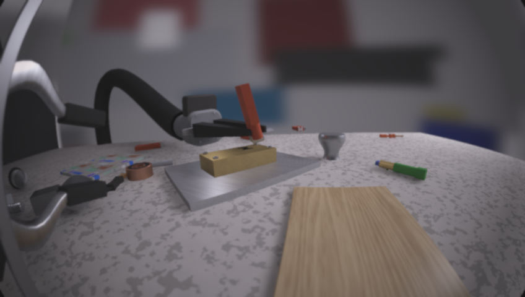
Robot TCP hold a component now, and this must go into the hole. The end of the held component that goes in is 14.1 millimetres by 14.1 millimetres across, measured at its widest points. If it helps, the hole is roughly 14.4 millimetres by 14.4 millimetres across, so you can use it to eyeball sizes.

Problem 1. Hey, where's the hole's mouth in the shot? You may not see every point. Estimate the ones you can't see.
(245,148)

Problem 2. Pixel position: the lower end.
(257,140)

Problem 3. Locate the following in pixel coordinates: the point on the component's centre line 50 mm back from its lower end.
(245,100)

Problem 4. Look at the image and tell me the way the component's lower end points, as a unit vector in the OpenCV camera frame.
[0.25, 0.89, 0.37]

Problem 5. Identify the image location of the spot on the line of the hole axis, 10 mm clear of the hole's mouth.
(244,139)

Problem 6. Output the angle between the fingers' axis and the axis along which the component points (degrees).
89.2°

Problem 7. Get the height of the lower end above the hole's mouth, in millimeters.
8.0 mm

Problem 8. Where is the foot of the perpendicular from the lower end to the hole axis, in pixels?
(244,141)

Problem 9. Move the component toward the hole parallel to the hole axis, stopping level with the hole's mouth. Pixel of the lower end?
(257,147)

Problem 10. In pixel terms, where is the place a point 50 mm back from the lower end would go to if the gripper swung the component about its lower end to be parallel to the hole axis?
(255,98)

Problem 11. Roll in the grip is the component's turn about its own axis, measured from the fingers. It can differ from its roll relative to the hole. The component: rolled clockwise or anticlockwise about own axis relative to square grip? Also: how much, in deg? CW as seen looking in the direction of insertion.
Unclear from this view: probably between 47.0° clockwise and 7.0° clockwise. I'd look again from closer, or from another side.

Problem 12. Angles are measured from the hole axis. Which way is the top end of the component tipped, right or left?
It's tipped left.

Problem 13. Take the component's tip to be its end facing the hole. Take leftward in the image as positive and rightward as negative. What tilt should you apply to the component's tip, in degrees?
13.1°

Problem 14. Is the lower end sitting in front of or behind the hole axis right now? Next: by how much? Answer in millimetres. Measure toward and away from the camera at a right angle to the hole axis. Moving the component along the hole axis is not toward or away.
Hard to tell from this view: probably between 13.0 mm in front and 12.0 mm behind. A closer look or another angle would help.

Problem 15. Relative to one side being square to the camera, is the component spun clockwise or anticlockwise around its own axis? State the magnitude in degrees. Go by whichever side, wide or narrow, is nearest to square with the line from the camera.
Can't tell exactly from this view: probably between 1.0° clockwise and 39.0° anticlockwise. I'd look again from closer, or from another side.

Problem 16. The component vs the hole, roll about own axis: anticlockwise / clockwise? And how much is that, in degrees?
Unclear from this view: probably between 41.0° clockwise and 1.0° clockwise. A closer look or another angle would help.
